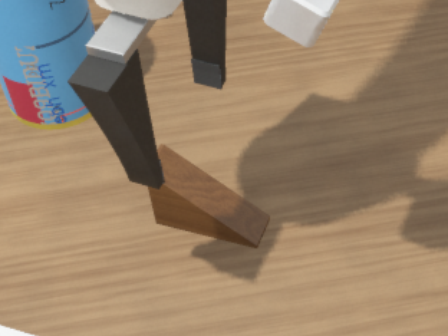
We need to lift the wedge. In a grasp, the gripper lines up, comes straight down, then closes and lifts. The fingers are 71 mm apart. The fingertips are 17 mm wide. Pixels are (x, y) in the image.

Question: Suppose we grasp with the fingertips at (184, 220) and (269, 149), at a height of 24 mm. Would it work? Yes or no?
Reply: No
